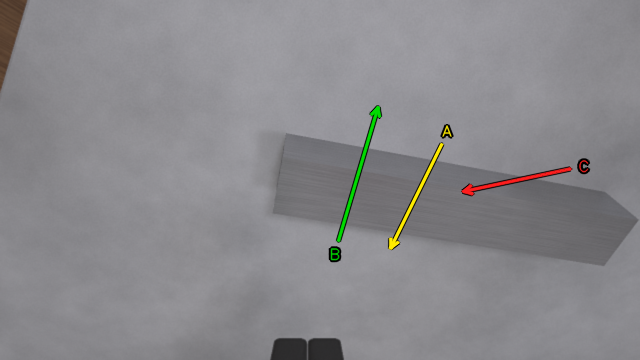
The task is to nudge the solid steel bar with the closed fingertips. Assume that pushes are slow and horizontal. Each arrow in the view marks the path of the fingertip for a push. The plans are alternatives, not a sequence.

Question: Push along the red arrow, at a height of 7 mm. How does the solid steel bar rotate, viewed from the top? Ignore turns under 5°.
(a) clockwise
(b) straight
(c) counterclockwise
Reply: a

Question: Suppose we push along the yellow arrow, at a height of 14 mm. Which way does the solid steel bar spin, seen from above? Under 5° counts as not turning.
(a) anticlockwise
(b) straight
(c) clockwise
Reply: a
